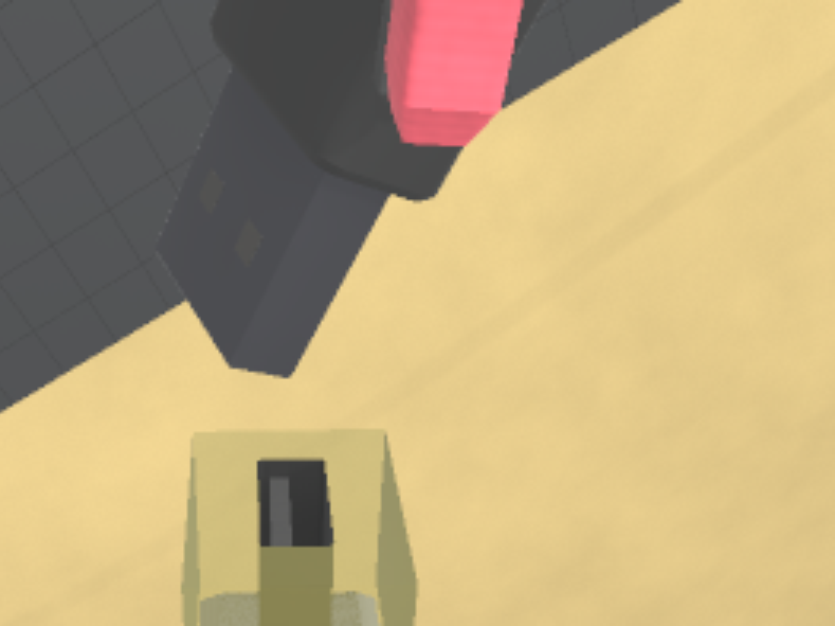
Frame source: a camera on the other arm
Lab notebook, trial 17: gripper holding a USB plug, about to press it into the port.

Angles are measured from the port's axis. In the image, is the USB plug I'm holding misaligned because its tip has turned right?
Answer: No
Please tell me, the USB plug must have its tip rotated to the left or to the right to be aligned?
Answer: To the right.
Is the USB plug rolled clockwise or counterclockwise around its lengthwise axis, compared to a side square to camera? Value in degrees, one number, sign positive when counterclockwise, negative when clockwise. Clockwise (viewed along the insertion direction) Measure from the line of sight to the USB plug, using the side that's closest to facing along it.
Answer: 36
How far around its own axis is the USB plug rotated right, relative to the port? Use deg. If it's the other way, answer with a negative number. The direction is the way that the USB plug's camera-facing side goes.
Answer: 27
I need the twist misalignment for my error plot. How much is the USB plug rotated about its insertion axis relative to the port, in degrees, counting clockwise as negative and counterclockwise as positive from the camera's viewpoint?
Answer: 27°
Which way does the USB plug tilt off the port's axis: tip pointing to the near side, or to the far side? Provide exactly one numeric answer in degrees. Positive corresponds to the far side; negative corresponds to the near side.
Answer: 5
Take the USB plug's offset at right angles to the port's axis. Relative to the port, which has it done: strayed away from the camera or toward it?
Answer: toward
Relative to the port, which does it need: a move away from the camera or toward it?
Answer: away
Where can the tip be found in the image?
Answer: [219, 314]
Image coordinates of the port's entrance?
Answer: [293, 500]
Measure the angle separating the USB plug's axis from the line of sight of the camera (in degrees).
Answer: 67
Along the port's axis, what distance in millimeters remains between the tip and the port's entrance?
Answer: 13 mm
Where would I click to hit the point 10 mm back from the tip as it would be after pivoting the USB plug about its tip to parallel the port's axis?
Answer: [214, 128]
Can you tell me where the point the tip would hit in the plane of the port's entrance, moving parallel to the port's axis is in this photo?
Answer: [225, 513]
